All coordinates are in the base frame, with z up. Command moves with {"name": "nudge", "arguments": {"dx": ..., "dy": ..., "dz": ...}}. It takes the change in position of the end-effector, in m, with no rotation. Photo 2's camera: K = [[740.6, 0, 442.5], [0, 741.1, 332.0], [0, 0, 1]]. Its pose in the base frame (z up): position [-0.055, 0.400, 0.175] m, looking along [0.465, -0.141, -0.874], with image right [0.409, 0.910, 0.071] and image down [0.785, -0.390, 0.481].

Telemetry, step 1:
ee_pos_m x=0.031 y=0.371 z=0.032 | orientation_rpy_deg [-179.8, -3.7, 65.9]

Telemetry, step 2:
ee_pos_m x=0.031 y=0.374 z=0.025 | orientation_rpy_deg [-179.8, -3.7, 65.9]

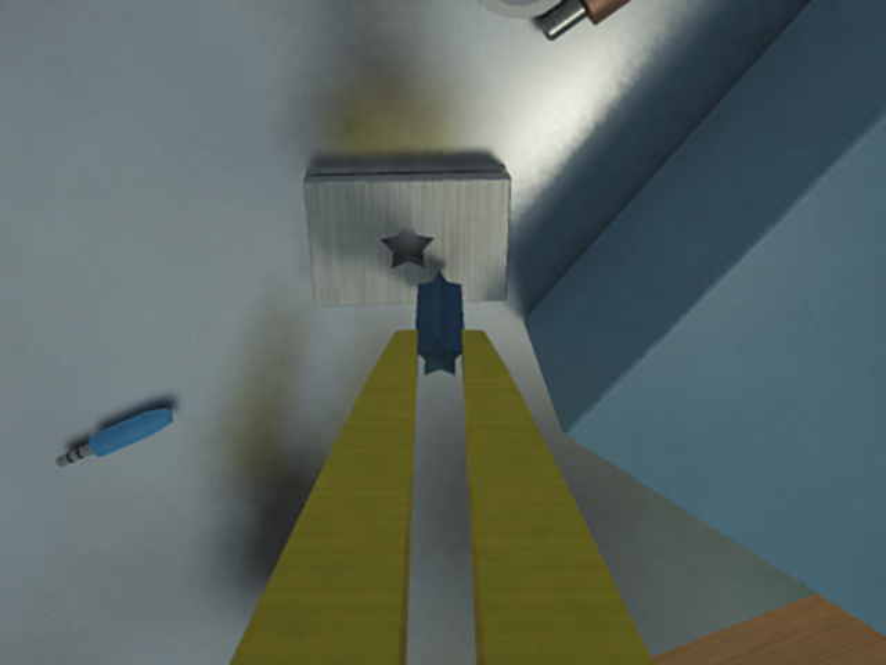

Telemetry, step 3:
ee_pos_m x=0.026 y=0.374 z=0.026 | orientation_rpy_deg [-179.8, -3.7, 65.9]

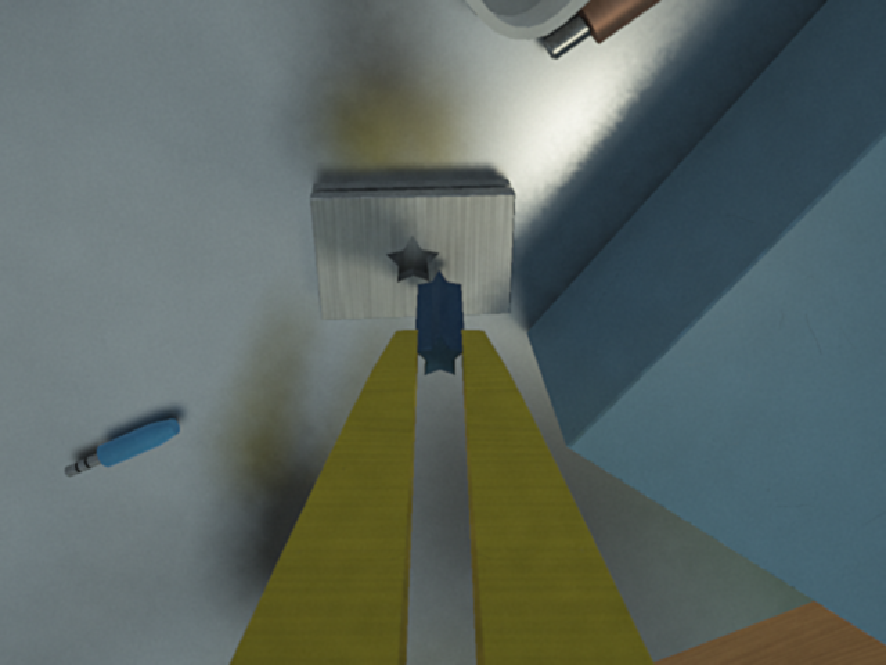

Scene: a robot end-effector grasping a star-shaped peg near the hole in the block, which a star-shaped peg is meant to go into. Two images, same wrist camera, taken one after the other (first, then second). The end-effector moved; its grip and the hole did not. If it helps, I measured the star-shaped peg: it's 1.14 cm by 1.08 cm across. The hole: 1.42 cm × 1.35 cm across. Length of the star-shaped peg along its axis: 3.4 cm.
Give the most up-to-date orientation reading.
[-179.8, -3.7, 65.9]

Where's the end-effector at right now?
x=0.026 y=0.374 z=0.026

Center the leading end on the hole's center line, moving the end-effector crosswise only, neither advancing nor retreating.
{"name": "nudge", "arguments": {"dx": -0.007, "dy": -0.004, "dz": 0.000}}
